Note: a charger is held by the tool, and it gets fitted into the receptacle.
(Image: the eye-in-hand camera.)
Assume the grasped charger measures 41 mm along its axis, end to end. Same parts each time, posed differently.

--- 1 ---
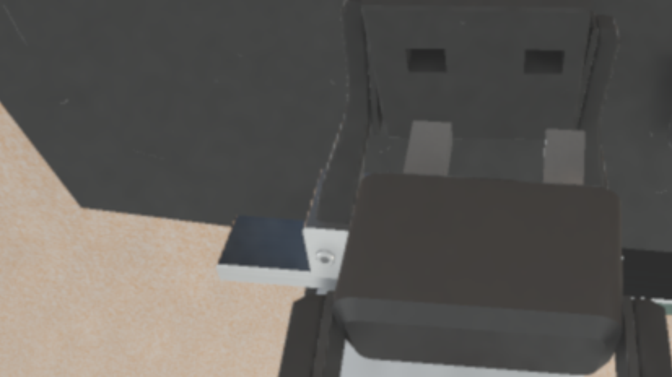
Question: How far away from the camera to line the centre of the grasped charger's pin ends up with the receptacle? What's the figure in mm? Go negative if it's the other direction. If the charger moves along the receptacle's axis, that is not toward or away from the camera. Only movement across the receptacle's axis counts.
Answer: 2.5
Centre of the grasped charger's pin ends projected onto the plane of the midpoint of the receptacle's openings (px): [500, 49]

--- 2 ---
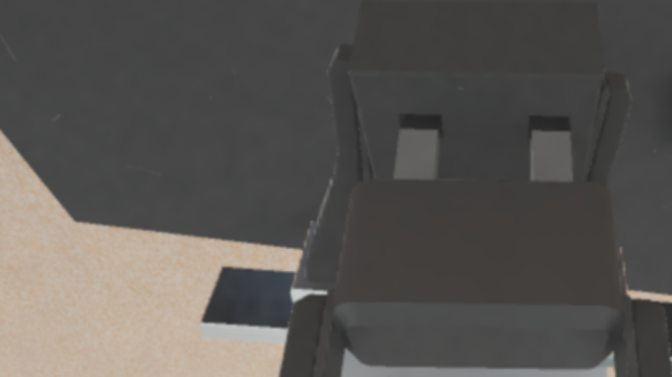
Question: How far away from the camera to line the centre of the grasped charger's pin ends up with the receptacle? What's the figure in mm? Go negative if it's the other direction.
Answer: 0.0
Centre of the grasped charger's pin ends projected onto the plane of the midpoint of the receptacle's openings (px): [485, 126]

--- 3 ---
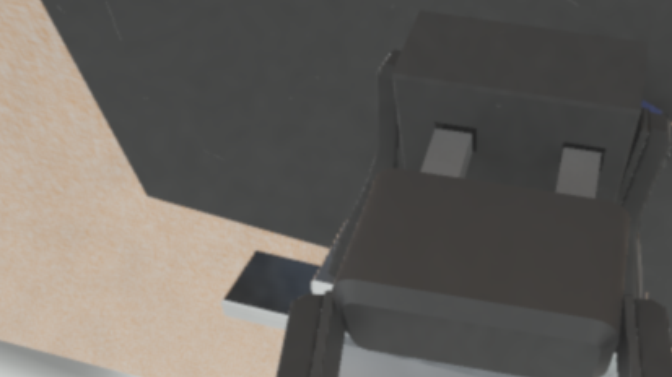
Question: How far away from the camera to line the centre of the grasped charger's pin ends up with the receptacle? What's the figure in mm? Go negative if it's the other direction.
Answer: -0.1
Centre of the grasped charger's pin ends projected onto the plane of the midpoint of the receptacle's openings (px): [517, 147]

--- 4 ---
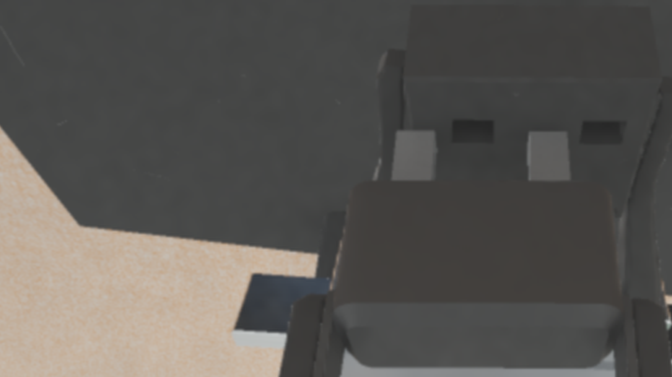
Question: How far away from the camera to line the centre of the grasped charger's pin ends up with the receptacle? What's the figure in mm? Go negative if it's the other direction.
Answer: -0.6
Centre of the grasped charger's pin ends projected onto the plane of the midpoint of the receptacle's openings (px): [482, 135]

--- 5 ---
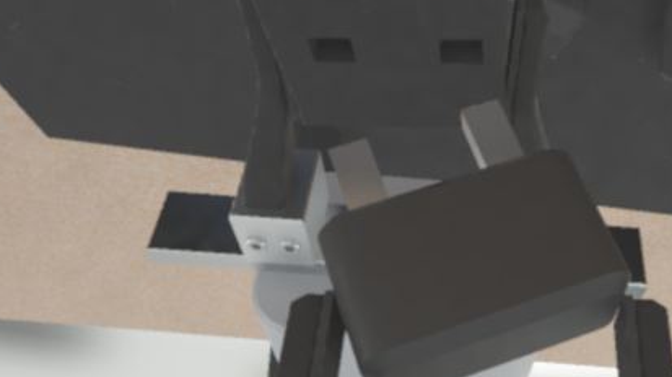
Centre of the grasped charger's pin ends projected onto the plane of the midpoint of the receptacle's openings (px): [420, 53]

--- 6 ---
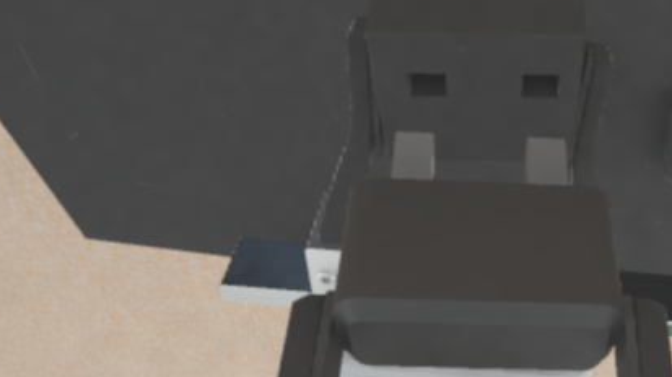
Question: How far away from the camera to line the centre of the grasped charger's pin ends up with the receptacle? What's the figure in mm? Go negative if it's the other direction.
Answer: 4.0
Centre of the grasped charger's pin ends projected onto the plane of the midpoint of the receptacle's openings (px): [483, 67]

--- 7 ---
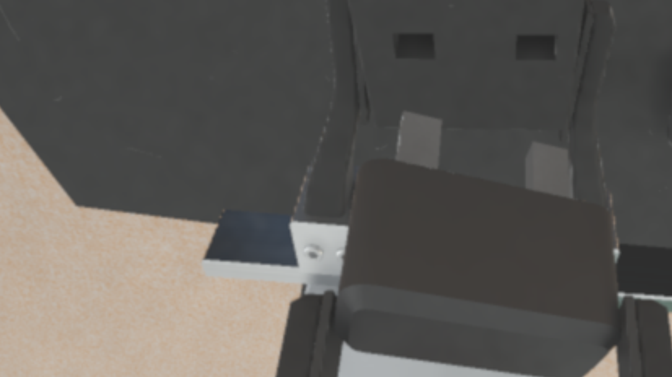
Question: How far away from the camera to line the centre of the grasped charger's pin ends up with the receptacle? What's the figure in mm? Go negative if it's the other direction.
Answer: -2.7
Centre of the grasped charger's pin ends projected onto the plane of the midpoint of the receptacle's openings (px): [487, 61]
